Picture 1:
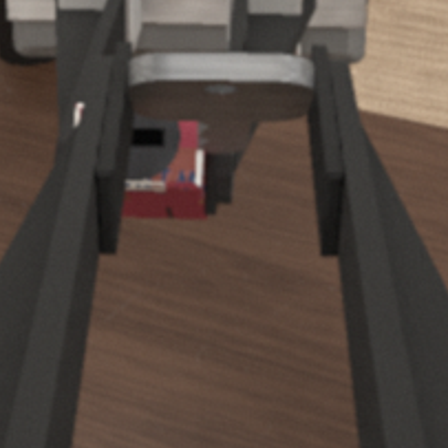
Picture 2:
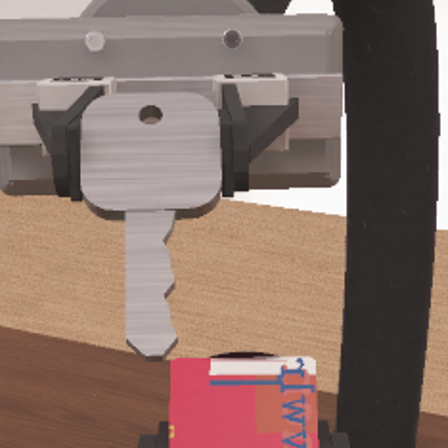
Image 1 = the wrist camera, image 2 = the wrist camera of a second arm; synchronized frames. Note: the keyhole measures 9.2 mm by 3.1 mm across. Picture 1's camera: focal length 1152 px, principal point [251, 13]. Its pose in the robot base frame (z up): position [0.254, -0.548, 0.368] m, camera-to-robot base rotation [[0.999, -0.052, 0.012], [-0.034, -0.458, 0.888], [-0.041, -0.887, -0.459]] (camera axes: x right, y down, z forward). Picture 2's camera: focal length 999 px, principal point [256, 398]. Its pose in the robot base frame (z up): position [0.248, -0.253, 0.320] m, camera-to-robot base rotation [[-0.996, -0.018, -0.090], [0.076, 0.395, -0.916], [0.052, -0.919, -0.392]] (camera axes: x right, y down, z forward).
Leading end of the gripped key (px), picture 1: [220, 146]
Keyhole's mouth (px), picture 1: [136, 137]
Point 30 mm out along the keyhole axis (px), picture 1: [113, 80]
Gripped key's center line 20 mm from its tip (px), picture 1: [220, 118]
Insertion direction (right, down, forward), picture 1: [0.01, 0.36, 0.93]
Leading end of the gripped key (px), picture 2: [154, 358]
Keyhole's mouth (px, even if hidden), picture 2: [244, 369]
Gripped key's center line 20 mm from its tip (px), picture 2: [152, 243]
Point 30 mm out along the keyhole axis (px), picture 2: [243, 192]
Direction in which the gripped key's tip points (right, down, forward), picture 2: [0.05, 0.93, -0.37]
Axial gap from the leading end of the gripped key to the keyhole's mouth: 2.5 mm
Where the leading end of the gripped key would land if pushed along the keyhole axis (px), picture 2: [153, 373]
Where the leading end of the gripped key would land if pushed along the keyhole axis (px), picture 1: [221, 150]
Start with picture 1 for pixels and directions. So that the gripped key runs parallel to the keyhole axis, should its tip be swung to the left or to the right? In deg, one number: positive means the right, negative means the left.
1.1
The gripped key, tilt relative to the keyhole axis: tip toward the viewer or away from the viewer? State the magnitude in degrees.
Away, 3.6 degrees
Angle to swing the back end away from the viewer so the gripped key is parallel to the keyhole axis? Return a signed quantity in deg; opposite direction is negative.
3.6
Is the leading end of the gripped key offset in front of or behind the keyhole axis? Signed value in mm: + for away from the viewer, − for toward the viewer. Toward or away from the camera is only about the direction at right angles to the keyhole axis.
-5.8
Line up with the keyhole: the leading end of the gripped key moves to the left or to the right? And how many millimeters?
Left, 12.6 mm
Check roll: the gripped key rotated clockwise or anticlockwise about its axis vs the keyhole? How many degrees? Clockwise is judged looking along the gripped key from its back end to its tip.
Anticlockwise, 1.3 degrees
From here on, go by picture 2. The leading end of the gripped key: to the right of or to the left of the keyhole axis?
Left
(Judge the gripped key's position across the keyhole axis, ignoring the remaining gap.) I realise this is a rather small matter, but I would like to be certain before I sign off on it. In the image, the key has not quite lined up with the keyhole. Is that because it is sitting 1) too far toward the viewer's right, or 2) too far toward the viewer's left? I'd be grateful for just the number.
2
